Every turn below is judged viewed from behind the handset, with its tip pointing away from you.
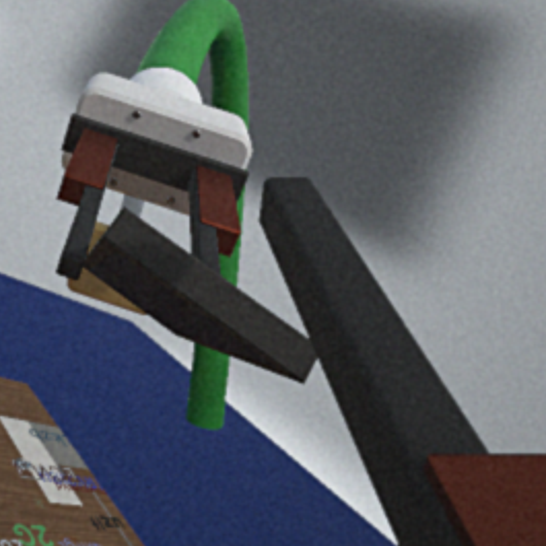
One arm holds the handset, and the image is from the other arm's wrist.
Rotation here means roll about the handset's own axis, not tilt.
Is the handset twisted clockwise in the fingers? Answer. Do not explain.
No
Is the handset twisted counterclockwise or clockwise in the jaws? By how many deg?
17 deg counterclockwise
